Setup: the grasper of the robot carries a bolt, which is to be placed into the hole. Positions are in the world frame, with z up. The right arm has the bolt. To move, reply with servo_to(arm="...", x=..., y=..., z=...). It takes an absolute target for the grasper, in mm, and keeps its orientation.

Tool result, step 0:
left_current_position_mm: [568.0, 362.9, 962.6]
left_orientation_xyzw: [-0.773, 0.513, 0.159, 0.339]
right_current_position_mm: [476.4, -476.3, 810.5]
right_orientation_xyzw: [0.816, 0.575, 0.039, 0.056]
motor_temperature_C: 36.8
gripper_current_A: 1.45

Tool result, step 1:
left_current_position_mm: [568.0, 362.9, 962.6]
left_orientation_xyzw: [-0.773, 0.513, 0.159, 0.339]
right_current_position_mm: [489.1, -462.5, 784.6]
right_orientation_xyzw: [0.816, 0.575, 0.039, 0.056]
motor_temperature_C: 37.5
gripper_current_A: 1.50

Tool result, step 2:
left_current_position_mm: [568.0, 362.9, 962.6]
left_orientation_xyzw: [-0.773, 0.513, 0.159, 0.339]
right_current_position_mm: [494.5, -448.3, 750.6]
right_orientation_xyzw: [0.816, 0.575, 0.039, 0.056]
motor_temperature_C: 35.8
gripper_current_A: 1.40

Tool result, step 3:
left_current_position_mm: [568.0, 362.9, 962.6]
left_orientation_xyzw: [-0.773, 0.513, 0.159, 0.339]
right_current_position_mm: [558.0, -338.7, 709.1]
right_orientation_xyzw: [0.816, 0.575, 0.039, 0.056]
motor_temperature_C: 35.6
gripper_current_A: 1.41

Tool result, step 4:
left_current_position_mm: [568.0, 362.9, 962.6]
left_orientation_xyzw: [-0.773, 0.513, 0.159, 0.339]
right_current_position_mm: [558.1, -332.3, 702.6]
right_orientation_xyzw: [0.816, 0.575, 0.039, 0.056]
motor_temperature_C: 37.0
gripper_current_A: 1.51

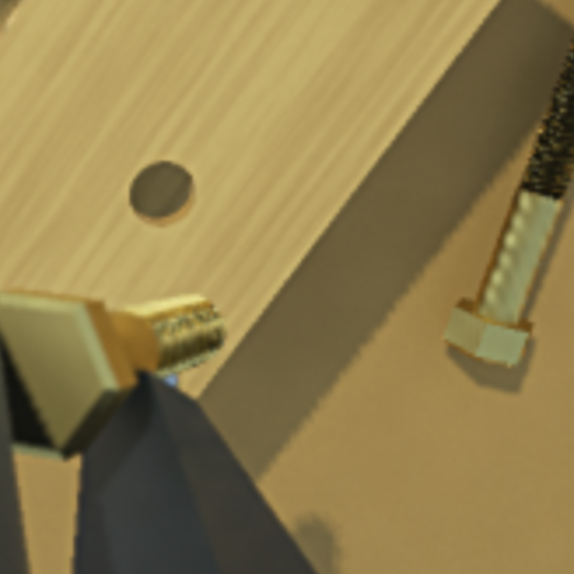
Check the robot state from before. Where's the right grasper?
[558.1, -332.3, 702.6]

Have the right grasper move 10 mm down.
servo_to(arm="right", x=558.1, y=-332.3, z=692.6)
